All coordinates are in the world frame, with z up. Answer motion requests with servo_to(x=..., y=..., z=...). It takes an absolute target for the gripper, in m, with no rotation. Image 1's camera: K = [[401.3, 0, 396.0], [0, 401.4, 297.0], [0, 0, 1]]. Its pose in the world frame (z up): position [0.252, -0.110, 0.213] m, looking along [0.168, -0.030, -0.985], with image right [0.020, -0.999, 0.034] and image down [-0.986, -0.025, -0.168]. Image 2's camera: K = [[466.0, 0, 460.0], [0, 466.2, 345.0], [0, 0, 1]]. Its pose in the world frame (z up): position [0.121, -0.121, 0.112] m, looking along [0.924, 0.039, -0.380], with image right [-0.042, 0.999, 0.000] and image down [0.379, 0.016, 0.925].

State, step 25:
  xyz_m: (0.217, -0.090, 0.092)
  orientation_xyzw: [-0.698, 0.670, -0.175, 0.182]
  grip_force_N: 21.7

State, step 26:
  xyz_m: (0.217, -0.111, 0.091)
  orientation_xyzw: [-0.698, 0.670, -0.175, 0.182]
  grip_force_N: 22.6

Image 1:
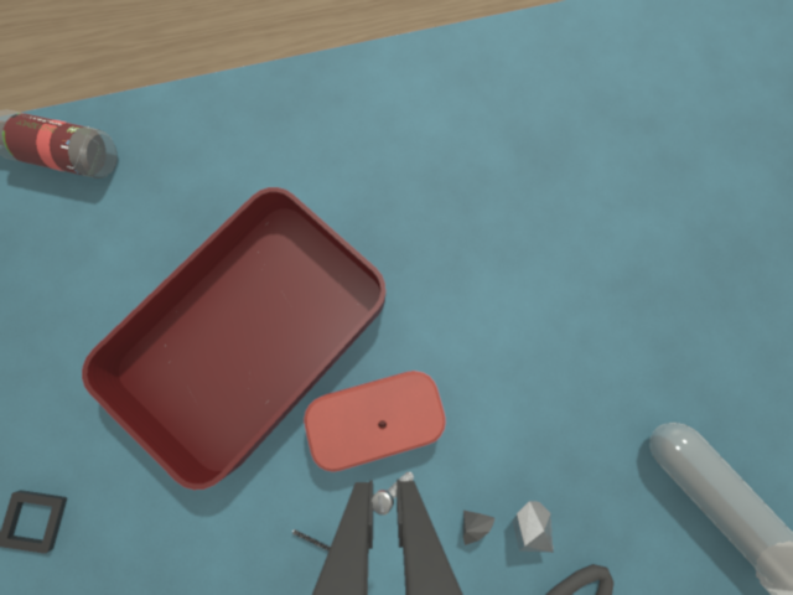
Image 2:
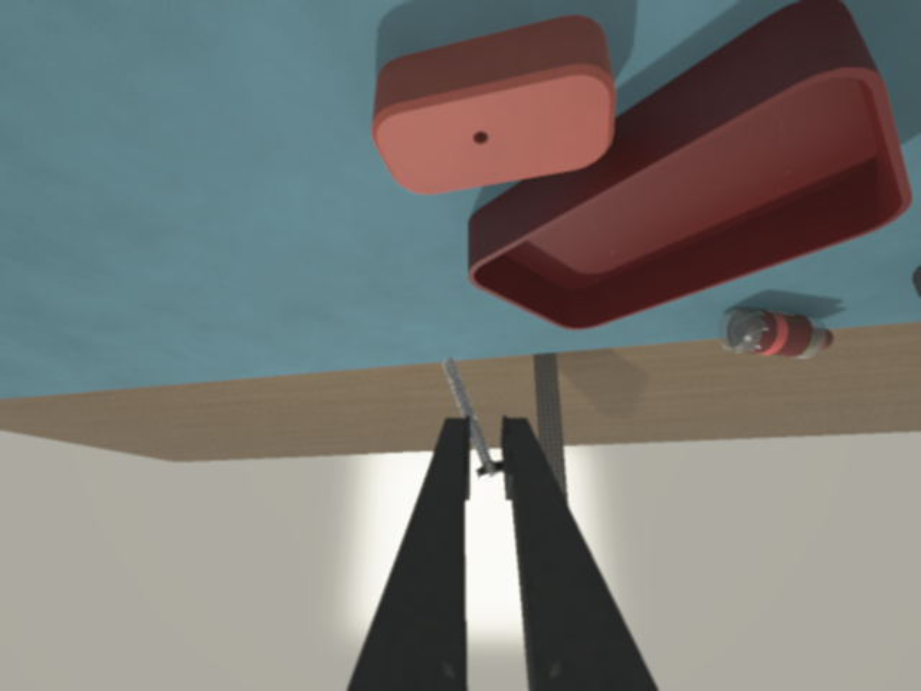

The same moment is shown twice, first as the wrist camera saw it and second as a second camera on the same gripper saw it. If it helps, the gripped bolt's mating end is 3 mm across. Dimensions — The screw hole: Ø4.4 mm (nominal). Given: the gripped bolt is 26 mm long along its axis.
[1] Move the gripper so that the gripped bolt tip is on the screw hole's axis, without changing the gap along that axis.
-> servo_to(x=0.223, y=-0.102, z=0.091)
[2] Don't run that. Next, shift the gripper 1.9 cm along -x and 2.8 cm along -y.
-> servo_to(x=0.198, y=-0.139, z=0.091)
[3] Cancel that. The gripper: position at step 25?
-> (0.217, -0.090, 0.092)
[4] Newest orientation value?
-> [-0.698, 0.670, -0.175, 0.182]
